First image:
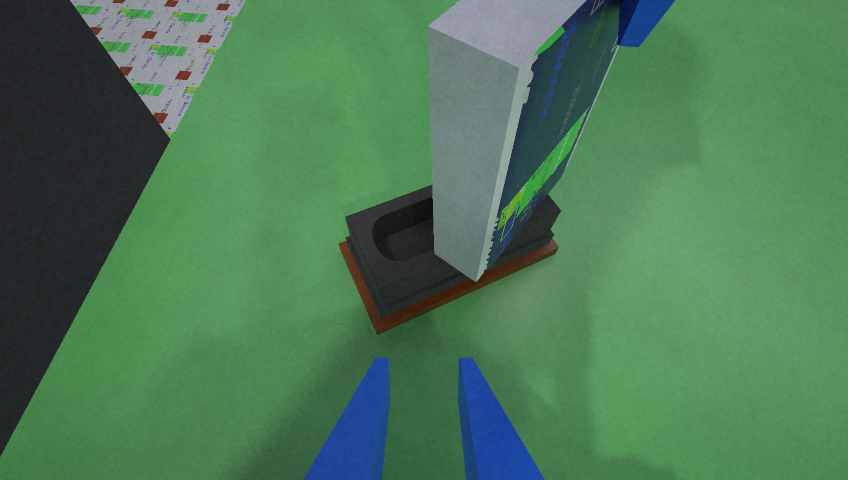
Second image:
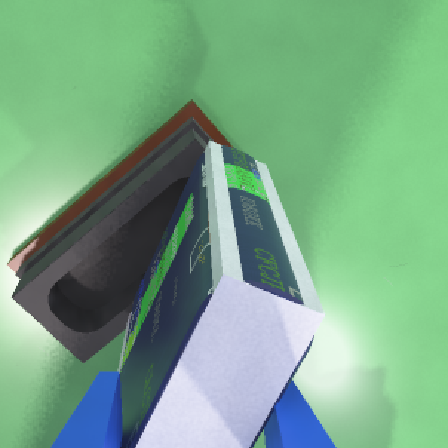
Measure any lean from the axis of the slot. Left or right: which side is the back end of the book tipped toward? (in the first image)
Left

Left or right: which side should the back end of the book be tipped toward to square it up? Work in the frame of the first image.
Right

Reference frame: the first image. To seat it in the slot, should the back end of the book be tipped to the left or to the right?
right

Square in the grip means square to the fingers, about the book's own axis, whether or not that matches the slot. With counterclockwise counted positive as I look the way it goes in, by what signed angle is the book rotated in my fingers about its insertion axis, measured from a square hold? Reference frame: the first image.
-24°

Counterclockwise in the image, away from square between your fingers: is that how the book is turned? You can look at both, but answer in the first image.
No

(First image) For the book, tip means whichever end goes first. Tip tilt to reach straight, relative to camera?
2° toward the camera.

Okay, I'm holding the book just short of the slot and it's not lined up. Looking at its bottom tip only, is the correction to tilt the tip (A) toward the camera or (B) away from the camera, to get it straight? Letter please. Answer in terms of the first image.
A

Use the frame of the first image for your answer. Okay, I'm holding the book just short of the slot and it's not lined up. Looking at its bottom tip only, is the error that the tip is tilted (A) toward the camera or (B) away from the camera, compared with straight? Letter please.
B

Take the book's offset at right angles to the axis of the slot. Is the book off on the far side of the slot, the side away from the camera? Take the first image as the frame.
Yes

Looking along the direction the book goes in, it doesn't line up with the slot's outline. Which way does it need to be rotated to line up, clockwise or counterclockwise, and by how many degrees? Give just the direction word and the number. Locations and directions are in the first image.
clockwise 26

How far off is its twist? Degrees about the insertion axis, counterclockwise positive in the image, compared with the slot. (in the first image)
+26

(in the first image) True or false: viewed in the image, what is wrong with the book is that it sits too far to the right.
True
